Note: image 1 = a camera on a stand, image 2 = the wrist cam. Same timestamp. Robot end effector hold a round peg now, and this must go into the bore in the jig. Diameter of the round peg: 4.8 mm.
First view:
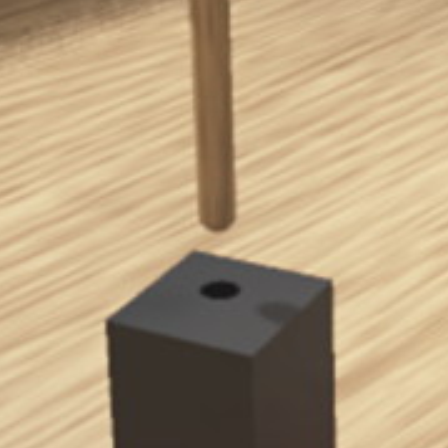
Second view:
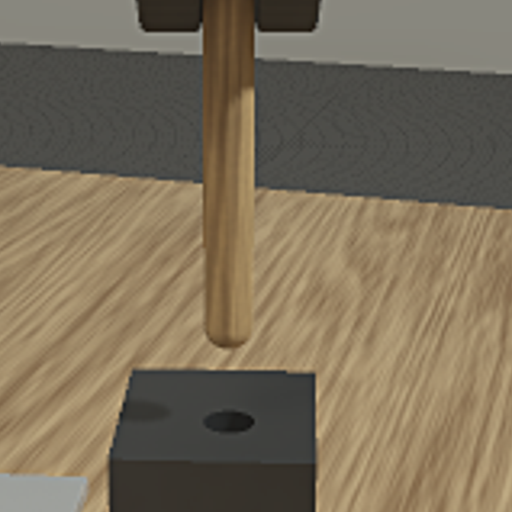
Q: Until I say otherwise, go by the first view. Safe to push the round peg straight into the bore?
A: Yes. It's lined up and straight, so guide it straight in.
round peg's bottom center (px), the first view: [217, 230]
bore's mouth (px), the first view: [220, 290]
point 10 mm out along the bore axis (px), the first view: [217, 215]
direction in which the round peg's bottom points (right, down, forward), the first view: [0.06, 0.96, 0.29]
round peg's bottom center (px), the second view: [228, 347]
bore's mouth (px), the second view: [229, 421]
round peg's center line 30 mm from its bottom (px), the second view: [228, 47]
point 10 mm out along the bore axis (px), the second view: [229, 330]
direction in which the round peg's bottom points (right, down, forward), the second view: [0.00, 0.94, 0.34]
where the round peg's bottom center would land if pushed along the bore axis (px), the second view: [228, 421]
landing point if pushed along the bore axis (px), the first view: [220, 290]
